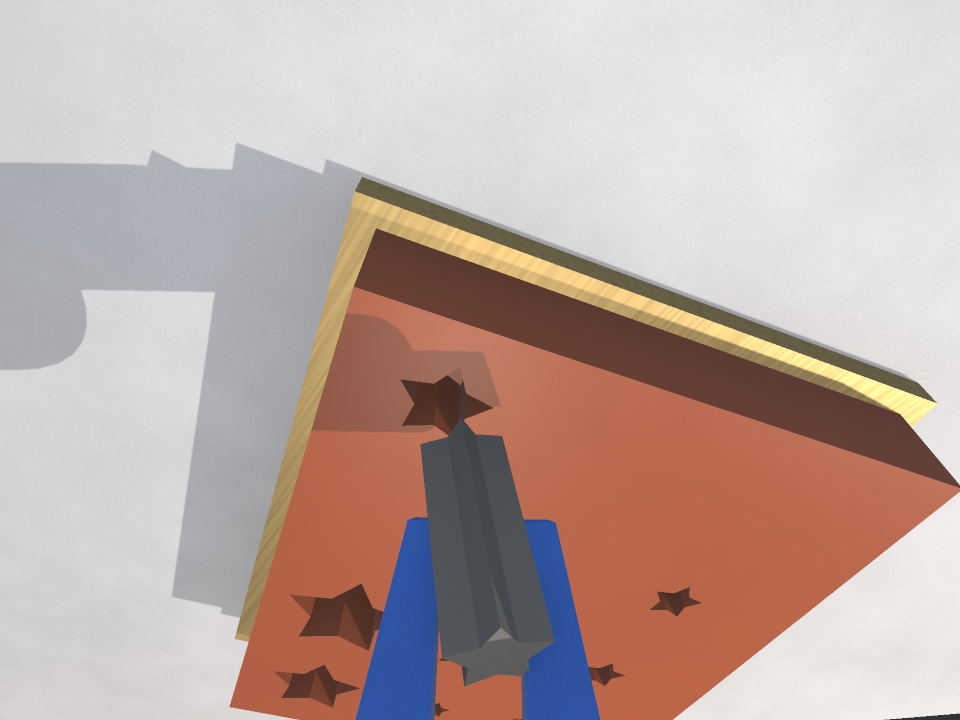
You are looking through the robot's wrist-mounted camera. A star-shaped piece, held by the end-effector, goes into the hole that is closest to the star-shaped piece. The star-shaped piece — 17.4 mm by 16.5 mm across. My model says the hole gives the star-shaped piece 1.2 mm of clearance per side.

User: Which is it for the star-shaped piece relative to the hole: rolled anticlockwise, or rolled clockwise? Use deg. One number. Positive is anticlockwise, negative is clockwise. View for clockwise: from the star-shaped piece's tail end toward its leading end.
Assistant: 20

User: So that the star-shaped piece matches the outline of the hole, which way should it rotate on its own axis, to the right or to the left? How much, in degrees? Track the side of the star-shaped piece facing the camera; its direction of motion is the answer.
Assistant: 20° right

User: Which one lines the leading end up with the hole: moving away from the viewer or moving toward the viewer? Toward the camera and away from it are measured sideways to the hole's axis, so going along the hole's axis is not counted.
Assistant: Toward

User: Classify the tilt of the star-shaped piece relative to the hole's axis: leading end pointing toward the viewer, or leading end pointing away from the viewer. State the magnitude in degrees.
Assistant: 1° toward

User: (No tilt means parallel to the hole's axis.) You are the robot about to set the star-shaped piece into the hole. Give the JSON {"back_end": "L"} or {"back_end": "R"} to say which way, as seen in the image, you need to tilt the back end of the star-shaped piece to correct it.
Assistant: {"back_end": "L"}
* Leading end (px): (461, 449)
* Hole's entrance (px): (442, 405)
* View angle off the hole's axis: 40°
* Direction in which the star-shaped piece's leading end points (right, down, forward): [-0.15, -0.60, 0.79]
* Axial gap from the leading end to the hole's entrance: 10 mm
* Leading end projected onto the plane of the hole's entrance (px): (463, 419)
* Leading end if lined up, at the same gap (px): (439, 435)
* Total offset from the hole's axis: 6 mm
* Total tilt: 10°
